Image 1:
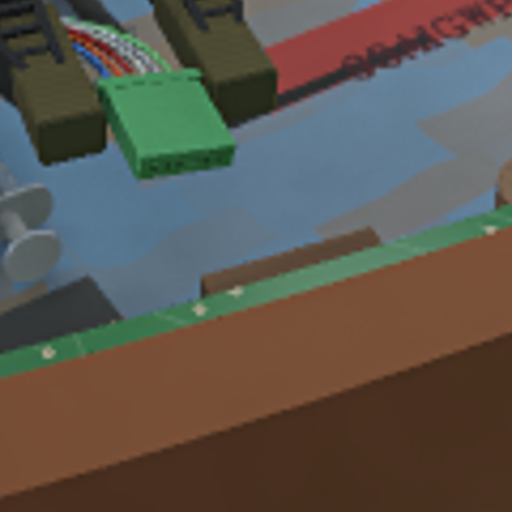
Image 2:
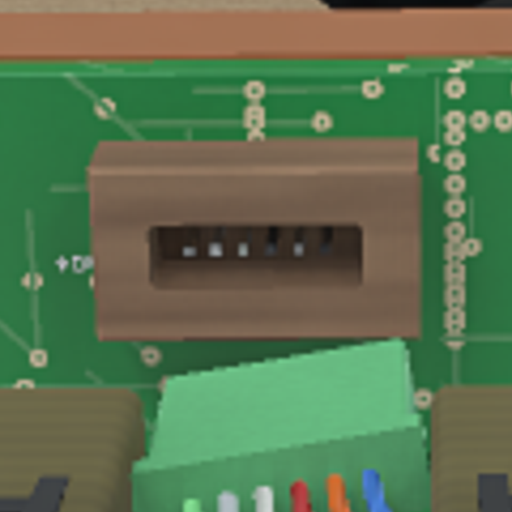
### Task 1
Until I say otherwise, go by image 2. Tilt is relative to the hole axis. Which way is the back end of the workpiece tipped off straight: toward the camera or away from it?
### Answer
The back end is tipped toward the camera.
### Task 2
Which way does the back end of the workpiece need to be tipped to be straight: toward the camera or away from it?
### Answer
The back end needs to be tipped away from the camera.
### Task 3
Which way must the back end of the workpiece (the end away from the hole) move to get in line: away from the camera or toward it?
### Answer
Away from the camera
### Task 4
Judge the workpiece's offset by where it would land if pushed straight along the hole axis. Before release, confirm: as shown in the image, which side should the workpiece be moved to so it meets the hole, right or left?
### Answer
Left
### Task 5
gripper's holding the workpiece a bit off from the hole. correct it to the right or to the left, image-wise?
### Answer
to the left
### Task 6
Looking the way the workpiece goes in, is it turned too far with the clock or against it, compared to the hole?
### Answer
Against it
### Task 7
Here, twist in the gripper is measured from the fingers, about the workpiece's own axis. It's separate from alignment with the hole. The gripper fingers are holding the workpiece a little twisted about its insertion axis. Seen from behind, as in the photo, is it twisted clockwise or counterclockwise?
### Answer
Counterclockwise
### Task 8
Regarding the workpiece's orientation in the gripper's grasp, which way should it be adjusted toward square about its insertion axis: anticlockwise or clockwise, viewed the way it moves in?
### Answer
Clockwise
